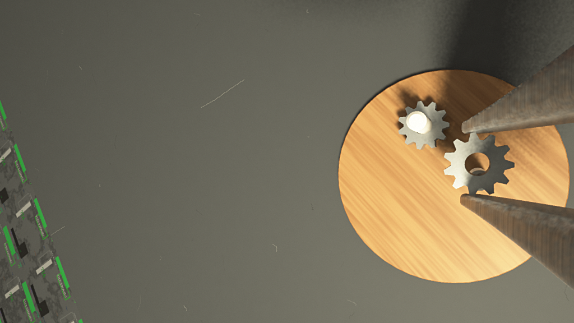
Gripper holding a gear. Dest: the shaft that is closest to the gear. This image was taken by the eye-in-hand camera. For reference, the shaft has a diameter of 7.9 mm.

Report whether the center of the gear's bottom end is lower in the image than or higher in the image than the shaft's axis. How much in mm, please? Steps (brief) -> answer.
Leading end at x=476, y=163, shaft at x=479, y=180
Gap along the axis ≈ 0.4 mm
Pushed straight on, it lands at x=476, y=163
Its miss has a component of 17.4 px toward the top of the picture
Scale that way ≈ 2.63 px/mm
Offset = 17.4 / 2.63 = 6.6 mm
Answer: 6.6 mm higher
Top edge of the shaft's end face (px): x=479, y=173
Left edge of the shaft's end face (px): x=471, y=180
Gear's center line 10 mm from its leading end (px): x=477, y=164
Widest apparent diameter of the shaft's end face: 16 px
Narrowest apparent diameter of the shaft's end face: 14 px
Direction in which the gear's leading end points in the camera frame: [0.43, -0.04, 0.90]
